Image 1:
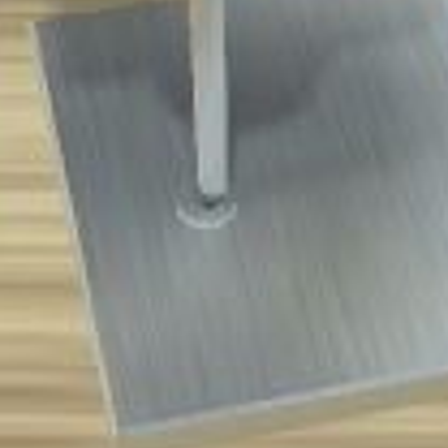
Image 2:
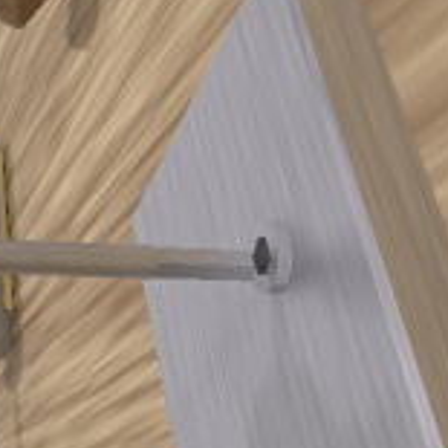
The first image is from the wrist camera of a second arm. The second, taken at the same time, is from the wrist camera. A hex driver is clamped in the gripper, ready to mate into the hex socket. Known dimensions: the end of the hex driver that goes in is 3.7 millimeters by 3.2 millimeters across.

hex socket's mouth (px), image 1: [206, 196]
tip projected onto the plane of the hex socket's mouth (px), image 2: [259, 265]
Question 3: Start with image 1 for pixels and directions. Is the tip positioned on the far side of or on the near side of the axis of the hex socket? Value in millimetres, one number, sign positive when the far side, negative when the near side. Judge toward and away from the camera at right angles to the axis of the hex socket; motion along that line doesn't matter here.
0.8
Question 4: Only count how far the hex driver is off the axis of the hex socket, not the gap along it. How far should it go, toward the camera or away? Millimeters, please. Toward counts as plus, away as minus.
+0.8 mm
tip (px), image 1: [213, 186]
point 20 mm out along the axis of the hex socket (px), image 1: [202, 98]
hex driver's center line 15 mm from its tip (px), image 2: [104, 260]
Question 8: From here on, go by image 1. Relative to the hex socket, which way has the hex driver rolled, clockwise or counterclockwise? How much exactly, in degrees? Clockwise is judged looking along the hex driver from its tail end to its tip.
Unclear from this view: probably between 9° clockwise and 25° counterclockwise. I'd look again from closer, or from another side.
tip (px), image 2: [249, 265]
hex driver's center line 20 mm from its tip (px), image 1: [209, 87]
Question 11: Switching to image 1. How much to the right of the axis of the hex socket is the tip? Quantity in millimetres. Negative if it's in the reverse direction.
0.8
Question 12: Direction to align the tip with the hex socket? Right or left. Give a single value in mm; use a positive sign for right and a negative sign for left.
-0.8
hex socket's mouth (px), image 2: [261, 256]
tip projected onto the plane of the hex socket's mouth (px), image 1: [213, 191]
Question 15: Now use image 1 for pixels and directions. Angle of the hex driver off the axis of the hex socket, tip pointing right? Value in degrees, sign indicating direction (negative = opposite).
0
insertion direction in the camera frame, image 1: [-0.01, 0.54, 0.84]
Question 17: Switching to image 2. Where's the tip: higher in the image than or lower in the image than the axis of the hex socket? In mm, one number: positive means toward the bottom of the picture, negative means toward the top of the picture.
1.0
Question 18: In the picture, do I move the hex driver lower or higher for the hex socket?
Move it higher in the picture.
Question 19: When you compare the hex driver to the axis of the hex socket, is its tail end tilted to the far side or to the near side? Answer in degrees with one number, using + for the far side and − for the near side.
0
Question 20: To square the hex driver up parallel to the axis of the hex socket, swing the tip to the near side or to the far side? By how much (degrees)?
0°
